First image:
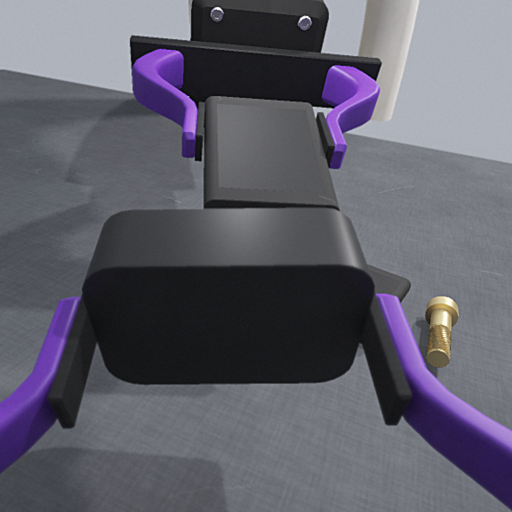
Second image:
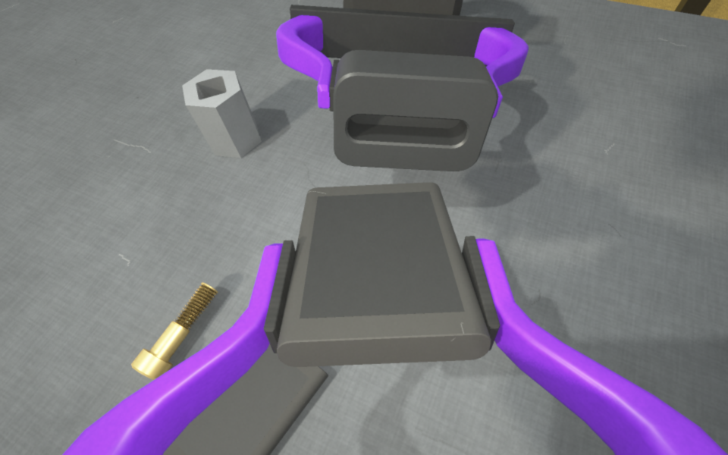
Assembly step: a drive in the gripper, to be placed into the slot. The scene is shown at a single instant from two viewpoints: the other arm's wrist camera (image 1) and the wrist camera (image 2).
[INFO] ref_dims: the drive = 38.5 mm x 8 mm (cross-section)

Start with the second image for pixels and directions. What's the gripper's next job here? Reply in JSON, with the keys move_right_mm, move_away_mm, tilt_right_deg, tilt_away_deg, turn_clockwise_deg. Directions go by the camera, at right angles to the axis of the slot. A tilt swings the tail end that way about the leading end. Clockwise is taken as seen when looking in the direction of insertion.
{"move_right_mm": 11.8, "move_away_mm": -1.7, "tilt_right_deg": -3, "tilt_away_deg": 9, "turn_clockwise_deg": 6}
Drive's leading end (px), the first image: (272, 213)
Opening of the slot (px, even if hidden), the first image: (233, 276)
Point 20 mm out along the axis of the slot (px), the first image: (231, 223)
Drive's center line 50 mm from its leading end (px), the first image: (259, 112)
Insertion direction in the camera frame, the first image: [0.00, 0.67, -0.74]
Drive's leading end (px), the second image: (373, 196)
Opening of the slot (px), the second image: (407, 131)
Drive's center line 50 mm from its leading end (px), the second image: (383, 343)
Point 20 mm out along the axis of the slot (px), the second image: (411, 168)
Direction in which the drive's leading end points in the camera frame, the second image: [-0.02, -0.61, 0.80]
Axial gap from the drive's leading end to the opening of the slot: 29.5 mm
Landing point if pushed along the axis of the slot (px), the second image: (372, 138)
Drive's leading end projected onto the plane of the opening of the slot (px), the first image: (282, 287)

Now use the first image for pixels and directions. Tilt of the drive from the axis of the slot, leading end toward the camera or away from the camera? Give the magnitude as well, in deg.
Away, 9 degrees

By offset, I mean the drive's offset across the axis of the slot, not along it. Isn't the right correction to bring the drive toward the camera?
Yes

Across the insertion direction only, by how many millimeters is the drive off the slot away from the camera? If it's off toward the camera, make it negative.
+4.6 mm
